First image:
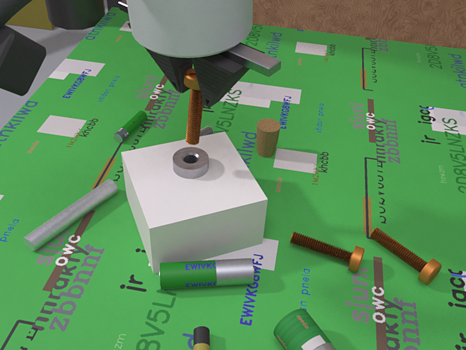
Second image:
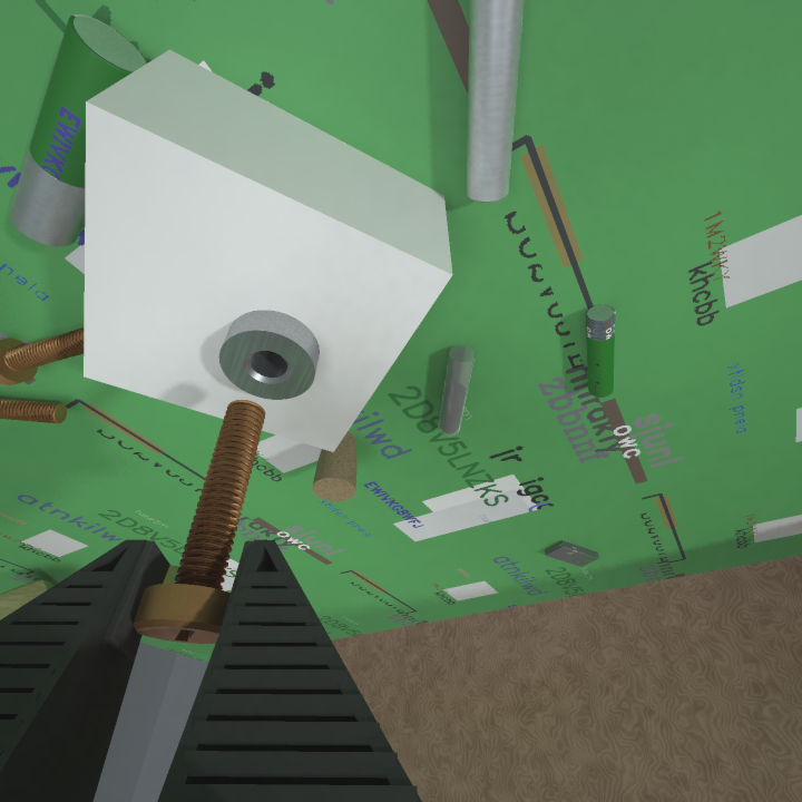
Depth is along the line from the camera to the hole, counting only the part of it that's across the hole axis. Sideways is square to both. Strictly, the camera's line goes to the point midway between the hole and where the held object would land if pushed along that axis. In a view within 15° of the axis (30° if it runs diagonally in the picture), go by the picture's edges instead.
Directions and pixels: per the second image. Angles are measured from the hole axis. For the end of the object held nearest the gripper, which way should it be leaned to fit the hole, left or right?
left
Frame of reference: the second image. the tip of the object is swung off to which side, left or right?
left
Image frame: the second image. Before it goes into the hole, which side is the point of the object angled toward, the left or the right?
It's angled toward the left.
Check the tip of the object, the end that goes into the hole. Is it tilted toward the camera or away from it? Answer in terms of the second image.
Toward the camera
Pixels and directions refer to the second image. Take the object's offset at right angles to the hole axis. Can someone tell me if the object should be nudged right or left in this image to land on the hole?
It should be nudged right.
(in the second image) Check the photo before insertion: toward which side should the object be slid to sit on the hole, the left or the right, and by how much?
The right, 1.9 mm
